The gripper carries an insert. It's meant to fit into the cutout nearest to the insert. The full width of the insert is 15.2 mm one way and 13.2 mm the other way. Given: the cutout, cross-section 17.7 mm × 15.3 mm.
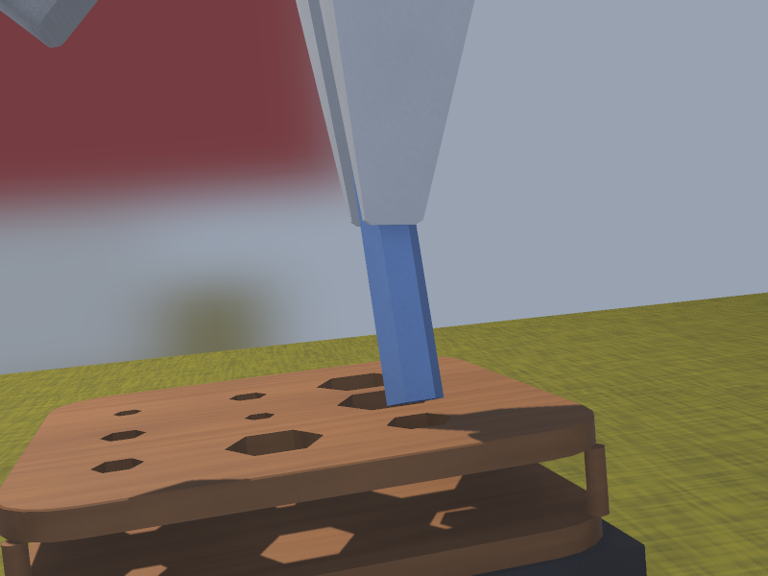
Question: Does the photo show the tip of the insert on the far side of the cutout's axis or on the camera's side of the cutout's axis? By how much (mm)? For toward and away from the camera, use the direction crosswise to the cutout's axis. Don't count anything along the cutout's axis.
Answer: Far side, 2 mm
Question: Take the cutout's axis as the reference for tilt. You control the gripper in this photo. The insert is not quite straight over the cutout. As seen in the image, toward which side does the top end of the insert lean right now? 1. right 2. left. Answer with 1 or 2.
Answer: 2
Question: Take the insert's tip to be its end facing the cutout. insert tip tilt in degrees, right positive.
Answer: 4
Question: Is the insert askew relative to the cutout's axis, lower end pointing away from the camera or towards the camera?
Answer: Towards
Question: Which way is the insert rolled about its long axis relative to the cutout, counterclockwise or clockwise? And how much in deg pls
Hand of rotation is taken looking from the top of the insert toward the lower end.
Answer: Clockwise, 3 degrees
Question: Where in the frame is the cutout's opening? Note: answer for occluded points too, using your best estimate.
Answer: (419, 420)
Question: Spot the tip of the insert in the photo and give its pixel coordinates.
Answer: (415, 401)
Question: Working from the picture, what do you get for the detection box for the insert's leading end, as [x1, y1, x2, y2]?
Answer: [388, 397, 442, 405]
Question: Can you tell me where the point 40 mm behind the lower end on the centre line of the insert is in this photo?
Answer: (392, 252)
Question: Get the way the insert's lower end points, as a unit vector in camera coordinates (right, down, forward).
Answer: [0.15, 0.98, -0.16]
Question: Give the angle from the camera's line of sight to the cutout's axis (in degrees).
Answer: 77 degrees
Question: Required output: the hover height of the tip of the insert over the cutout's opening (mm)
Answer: 5 mm
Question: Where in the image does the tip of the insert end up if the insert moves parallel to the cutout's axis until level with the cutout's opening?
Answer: (417, 419)
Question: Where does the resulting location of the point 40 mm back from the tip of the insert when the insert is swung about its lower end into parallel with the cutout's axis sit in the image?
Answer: (402, 247)
